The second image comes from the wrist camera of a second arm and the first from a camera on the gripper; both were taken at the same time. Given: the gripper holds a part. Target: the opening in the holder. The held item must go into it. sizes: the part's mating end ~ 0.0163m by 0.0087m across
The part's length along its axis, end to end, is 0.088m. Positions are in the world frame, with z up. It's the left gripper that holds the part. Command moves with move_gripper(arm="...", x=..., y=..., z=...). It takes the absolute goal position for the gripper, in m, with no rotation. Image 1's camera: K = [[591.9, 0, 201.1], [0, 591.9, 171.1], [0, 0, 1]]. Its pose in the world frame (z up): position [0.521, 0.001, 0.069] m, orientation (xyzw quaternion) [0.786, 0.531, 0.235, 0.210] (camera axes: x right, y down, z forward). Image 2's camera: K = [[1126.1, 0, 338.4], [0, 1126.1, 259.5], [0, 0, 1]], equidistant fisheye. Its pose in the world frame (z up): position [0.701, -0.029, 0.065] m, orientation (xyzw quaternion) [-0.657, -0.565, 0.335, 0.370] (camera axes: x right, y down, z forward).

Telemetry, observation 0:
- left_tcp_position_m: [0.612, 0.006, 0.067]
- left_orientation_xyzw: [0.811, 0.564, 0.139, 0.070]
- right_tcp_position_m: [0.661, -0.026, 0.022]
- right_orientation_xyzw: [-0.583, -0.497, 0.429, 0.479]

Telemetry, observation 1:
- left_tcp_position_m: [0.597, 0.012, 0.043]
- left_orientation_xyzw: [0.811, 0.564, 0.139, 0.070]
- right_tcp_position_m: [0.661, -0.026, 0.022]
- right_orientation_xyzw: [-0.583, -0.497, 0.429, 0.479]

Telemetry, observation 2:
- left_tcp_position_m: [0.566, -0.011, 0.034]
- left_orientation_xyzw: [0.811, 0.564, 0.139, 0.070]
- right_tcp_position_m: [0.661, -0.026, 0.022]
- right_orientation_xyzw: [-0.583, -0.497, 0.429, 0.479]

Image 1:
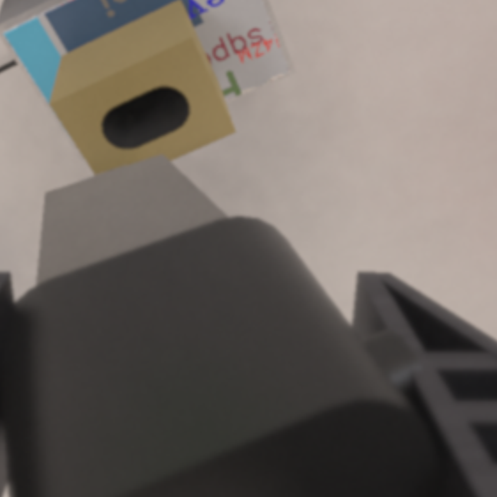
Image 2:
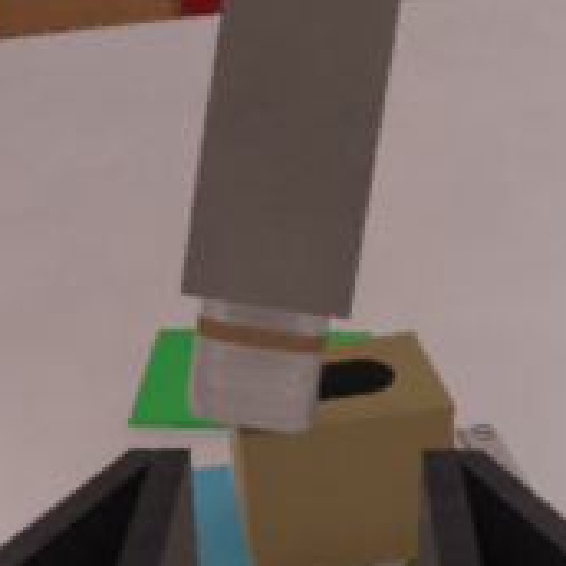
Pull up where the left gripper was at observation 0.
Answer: [0.612, 0.006, 0.067]
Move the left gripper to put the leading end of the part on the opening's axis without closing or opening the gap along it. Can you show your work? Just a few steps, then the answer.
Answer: Now at [0.566, -0.011, 0.034]
Move by [-0.011, 0.012, -0.001]
x: 0.566 - 0.011 = 0.555
y: -0.011 + 0.012 = 0.001
z: 0.034 - 0.001 = 0.033
So: move_gripper(arm="left", x=0.555, y=0.001, z=0.033)
